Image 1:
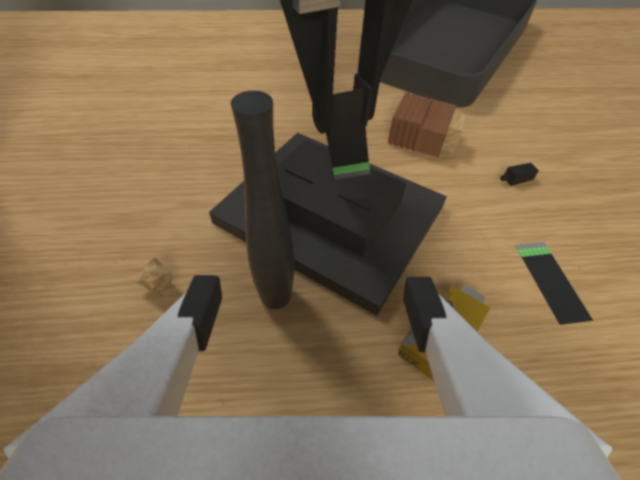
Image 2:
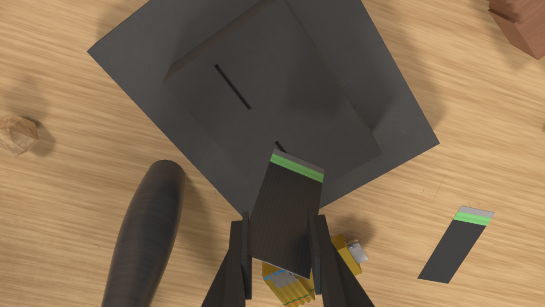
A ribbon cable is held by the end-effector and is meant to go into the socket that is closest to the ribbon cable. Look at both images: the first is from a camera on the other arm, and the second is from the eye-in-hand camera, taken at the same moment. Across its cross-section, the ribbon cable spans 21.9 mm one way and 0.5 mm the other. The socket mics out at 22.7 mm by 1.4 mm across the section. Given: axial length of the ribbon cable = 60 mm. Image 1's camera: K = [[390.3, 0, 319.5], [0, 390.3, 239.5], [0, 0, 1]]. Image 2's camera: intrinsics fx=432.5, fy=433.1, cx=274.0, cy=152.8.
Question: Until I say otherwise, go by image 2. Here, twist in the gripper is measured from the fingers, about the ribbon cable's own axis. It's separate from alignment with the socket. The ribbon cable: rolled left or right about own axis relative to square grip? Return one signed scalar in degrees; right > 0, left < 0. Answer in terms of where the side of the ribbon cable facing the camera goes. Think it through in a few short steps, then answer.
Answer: Across its leading end, its midline runs from [275, 149] to [323, 169]
Square in the fingers, that would run from [273, 158] to [325, 160]
So it's rolled about 24° right
Answer: +24

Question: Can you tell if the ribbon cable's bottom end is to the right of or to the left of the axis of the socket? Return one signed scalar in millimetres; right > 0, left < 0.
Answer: +3.7

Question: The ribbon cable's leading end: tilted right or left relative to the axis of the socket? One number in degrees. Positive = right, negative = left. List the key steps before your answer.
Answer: Leading end at [299, 159]
50 mm back along its center line: [279, 242]
If it were straight, that would be at [313, 246]
The difference has a component of 33.1 px left
At about 3.29 px/mm, that's 33.1 / 3.29 = 10.1 mm
Its rear end leans asin(10.1 / 50) = 12° that way, so its leading end points right
Answer: +12

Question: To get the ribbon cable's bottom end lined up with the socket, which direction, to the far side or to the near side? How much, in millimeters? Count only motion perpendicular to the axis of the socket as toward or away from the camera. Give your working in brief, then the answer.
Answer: Image 2: leading end at [299, 159], socket at [290, 160]
Image 1: leading end at [352, 176], socket at [353, 202]
Let g be the gap along the axis, d the offset away from image 2's camera, and s the offset to the right in image 2
s ≈ 3.7 mm
In image 2 it looks 0.0 mm out along the axis: 0.54 g + 0.84 d - 0.02 s = 0.0
In image 1 it looks 15.7 mm out along the axis: 0.69 g - 0.55 d + 0.47 s = 15.7
Solving: g = 13.4 mm, d = -8.5 mm
Answer: 8.5 mm to the far side

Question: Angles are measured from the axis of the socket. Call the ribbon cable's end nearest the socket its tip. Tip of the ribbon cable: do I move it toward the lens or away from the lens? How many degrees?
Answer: Toward the lens, 3°

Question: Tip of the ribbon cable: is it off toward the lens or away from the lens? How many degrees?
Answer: Away from the lens, 3°

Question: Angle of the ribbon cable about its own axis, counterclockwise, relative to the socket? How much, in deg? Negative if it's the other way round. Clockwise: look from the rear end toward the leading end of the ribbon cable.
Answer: +35

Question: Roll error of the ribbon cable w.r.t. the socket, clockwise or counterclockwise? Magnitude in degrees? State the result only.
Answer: 35° counterclockwise

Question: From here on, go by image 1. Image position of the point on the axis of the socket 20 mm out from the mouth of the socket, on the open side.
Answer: [356, 178]

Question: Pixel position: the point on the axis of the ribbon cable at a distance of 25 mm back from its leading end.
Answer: [347, 146]

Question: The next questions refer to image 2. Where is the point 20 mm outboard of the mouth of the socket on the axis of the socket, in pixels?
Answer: [294, 187]

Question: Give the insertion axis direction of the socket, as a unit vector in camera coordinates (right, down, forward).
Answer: [-0.04, -0.52, 0.86]

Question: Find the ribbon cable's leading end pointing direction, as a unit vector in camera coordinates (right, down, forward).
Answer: [0.17, -0.49, 0.85]

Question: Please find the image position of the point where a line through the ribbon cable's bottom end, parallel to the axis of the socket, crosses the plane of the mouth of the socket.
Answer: [296, 142]

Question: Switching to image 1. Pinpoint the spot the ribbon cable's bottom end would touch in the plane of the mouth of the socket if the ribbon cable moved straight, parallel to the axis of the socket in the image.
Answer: [350, 191]
